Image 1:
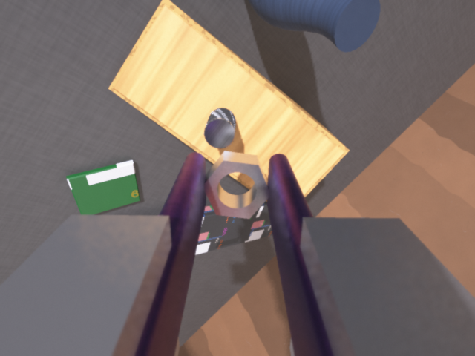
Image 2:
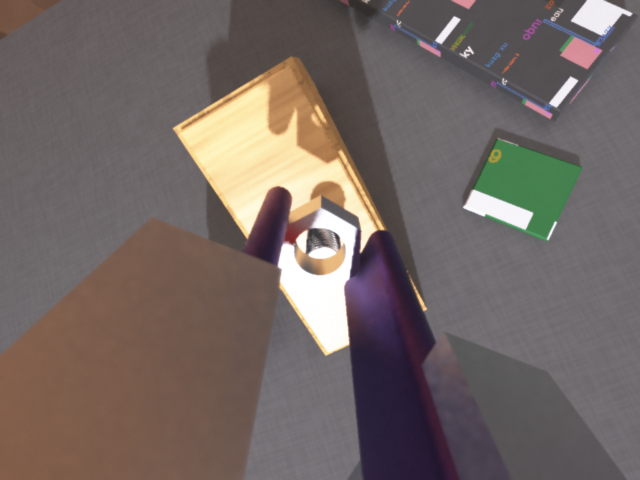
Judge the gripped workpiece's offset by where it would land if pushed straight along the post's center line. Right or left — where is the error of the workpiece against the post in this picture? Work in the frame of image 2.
Left

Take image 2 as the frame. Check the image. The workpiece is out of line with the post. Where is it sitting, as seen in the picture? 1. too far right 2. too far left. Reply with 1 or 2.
2

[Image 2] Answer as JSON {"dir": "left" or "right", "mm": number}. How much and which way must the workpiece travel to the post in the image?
{"dir": "right", "mm": 0.9}

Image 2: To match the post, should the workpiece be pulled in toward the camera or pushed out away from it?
Pushed out

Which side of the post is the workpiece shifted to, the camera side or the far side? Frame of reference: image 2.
The camera side, 14.4 mm.

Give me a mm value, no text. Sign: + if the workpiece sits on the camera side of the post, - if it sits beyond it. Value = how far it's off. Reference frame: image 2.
14.4
